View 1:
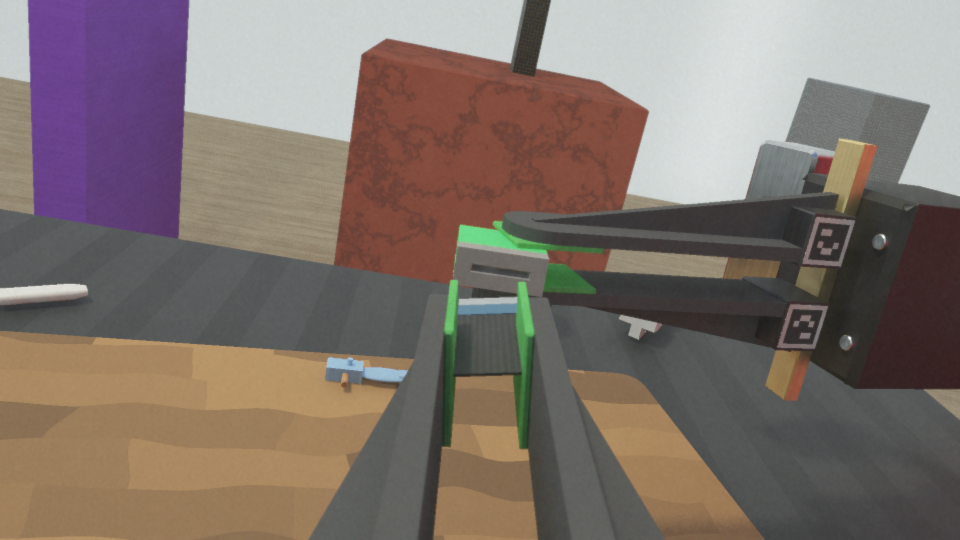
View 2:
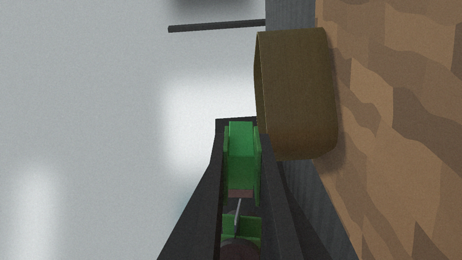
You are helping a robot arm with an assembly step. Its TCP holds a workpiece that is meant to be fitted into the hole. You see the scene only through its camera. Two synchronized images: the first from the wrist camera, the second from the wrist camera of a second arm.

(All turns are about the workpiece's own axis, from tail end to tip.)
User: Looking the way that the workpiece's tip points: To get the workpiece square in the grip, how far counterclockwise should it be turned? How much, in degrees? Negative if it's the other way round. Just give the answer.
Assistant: -4
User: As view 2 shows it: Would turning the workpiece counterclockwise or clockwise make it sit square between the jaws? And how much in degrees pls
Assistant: Counterclockwise, 4°
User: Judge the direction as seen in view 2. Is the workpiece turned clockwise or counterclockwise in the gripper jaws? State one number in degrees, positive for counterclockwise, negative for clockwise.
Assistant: -4
